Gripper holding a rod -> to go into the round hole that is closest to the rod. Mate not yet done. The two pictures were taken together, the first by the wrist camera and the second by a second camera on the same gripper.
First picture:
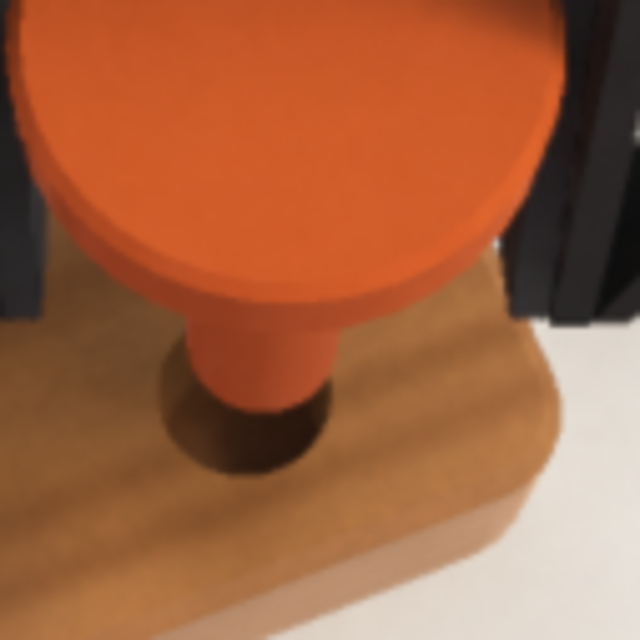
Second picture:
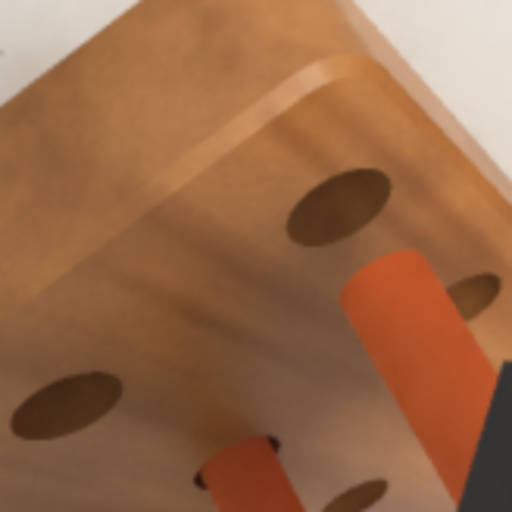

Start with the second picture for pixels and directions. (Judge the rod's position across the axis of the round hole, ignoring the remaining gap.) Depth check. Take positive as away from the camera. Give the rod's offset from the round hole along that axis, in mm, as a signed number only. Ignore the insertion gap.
-1
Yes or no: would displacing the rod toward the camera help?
No
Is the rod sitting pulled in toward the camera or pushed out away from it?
Pulled in toward the camera, 1 mm.
